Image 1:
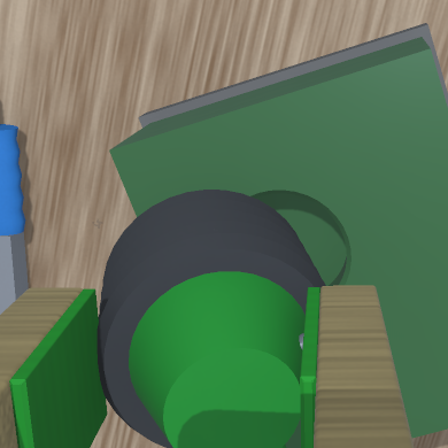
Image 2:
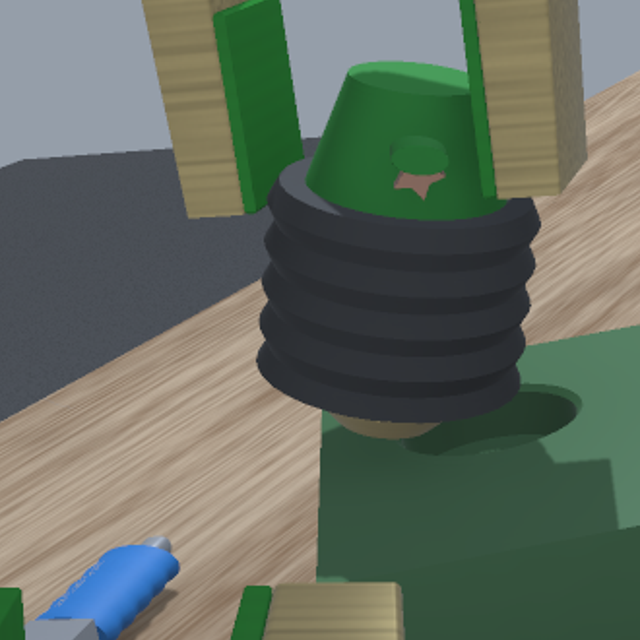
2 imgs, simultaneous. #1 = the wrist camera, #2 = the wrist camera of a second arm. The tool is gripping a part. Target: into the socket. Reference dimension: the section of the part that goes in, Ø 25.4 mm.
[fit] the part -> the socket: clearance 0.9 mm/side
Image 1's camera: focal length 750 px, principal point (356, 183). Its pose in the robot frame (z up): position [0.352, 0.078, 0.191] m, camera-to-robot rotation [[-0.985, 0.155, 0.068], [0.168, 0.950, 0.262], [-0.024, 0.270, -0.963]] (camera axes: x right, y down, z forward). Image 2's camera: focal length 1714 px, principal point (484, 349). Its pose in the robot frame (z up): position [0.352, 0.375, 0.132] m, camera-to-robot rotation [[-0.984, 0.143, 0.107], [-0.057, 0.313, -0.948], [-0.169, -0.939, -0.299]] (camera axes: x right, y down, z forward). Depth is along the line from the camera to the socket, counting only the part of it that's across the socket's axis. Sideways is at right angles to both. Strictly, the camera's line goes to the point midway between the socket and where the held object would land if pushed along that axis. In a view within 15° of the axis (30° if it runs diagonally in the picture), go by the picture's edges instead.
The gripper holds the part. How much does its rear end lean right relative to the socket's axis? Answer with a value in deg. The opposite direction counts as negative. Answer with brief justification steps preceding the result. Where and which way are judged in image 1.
Leading end at (206, 271)
50 mm back along its center line: (232, 399)
If it were straight, that would be at (130, 404)
The difference has a component of 90.7 px right
At about 6.95 px/mm, that's 90.7 / 6.95 = 13.1 mm
Its rear end leans asin(13.1 / 50) = 15° that way, so its leading end points left
Answer: 15
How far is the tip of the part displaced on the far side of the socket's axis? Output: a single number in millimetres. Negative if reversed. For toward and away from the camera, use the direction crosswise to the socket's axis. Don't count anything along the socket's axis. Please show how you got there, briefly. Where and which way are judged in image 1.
Image 1: leading end at (206, 271), socket at (281, 256)
Image 2: leading end at (384, 417), socket at (487, 417)
Let g be the gap along the axis, d the offset away from image 1's camera, and s the offset to the right in image 1
s ≈ -13.0 mm
In image 1 it looks 7.5 mm out along the axis: 0.38 g + 0.92 d + 0.1 s = 7.5
In image 2 it looks 2.9 mm out along the axis: 0.94 g - 0.25 d - 0.22 s = 2.9
Solving: g = 2.3 mm, d = 8.6 mm
Answer: 8.6
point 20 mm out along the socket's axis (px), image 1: (268, 296)
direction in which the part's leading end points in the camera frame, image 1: [-0.26, -0.27, 0.93]
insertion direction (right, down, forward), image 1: [0.02, -0.27, 0.96]
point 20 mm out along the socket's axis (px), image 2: (465, 293)
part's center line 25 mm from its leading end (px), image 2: (399, 263)
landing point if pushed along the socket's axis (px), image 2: (387, 431)
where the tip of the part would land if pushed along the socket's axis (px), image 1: (208, 266)
